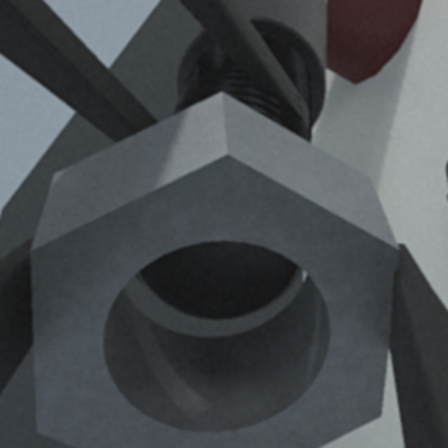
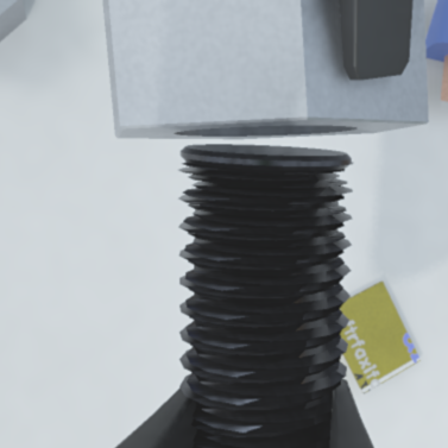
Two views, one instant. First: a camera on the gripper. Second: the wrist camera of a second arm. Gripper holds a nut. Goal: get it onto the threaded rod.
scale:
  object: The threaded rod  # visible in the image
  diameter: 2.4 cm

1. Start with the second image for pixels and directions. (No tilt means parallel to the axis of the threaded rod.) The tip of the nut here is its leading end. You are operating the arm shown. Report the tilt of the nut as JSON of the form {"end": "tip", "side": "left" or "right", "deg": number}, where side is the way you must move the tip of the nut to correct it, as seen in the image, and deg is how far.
{"end": "tip", "side": "left", "deg": 4.4}

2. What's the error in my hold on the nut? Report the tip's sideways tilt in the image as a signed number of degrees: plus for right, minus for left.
4.4°

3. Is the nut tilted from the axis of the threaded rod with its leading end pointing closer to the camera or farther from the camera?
closer
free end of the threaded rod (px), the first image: [217, 246]
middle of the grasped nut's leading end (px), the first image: [215, 254]
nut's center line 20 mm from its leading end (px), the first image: [219, 338]
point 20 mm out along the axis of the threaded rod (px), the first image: [199, 326]
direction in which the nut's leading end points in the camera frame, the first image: [-0.23, -0.37, 0.90]
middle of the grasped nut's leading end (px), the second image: [268, 131]
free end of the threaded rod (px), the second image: [267, 149]
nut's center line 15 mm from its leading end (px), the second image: [260, 17]
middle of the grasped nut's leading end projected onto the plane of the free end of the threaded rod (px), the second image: [267, 149]
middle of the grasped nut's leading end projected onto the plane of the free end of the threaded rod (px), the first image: [217, 246]
